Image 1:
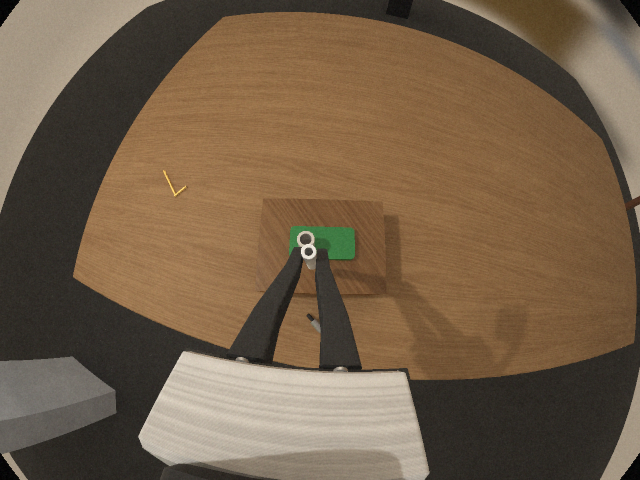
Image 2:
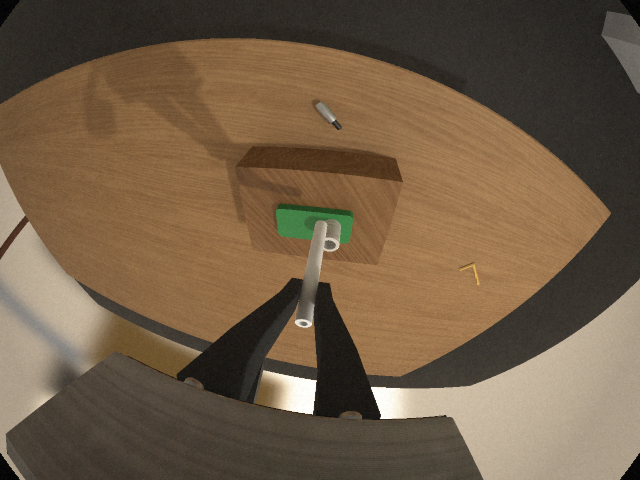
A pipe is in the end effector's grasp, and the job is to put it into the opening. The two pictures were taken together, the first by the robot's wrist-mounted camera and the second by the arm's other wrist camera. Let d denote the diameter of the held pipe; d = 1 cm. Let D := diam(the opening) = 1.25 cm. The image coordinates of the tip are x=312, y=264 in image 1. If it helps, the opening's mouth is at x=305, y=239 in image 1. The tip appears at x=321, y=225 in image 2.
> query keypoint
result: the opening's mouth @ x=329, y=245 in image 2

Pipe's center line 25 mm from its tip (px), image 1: x=311, y=262
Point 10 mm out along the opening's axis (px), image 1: x=305, y=236
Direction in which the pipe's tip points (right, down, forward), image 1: [-0.01, 0.20, 0.98]
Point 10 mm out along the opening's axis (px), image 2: x=327, y=253
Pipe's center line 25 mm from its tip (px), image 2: x=317, y=245
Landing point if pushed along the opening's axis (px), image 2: x=321, y=221
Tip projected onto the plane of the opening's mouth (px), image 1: x=312, y=265
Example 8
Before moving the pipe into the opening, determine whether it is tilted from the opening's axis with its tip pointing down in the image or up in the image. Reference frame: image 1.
Up
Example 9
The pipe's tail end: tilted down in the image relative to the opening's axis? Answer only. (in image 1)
Yes
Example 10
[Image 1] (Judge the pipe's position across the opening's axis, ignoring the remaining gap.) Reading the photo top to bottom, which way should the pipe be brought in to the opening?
Toward the top
